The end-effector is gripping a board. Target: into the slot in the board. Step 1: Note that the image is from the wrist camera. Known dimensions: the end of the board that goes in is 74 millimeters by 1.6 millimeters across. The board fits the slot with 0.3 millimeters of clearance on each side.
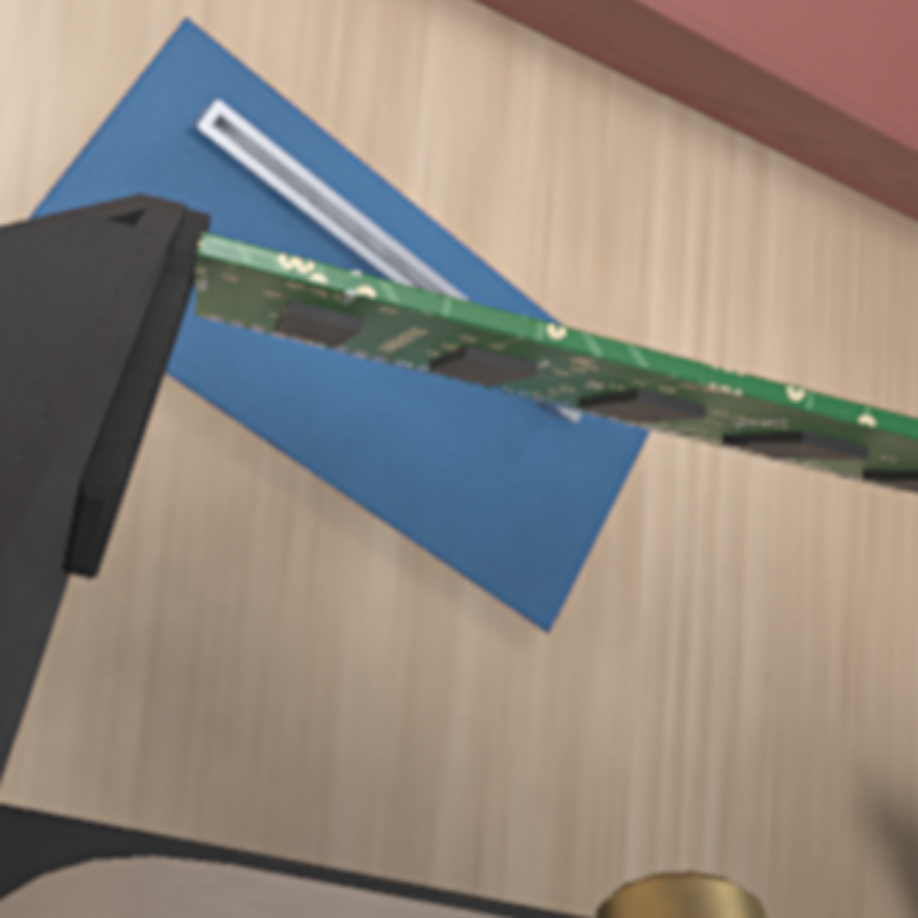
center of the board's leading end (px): (560, 399)
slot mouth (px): (409, 272)
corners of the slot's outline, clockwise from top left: (225, 117), (576, 396), (570, 408), (216, 129)
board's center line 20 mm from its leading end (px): (646, 386)
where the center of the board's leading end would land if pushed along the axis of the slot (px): (351, 354)
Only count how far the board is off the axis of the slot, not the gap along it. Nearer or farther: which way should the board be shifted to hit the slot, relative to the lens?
Farther
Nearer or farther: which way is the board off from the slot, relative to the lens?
Nearer
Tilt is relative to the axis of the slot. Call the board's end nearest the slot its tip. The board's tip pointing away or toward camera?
away
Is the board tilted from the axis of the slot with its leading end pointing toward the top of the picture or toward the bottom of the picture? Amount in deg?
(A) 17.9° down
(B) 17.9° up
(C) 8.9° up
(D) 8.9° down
D
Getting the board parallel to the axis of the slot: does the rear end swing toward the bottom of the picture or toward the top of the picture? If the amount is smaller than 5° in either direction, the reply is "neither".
down
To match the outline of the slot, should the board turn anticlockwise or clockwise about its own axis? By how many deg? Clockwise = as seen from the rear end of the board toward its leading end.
19.1° clockwise
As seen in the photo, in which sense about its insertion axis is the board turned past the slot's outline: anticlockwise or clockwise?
anticlockwise
